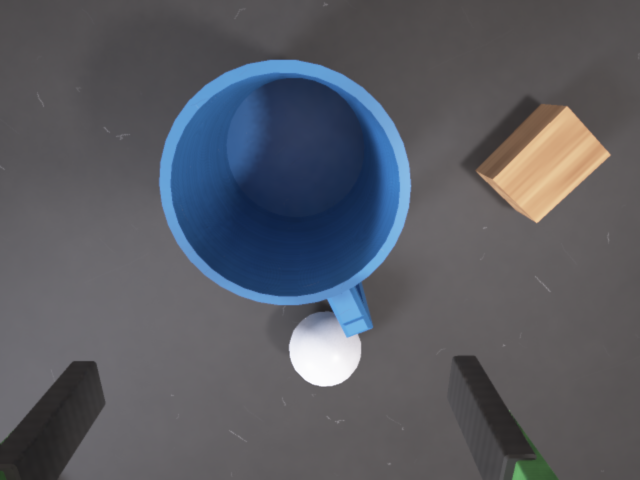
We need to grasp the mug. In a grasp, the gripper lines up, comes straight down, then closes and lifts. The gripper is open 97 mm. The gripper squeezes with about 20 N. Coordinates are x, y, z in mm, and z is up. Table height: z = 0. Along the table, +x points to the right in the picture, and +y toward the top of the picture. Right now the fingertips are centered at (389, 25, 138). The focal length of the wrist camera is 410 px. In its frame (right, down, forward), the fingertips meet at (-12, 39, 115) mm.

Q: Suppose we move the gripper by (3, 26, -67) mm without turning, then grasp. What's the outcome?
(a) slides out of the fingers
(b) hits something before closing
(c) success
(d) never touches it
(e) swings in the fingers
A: c
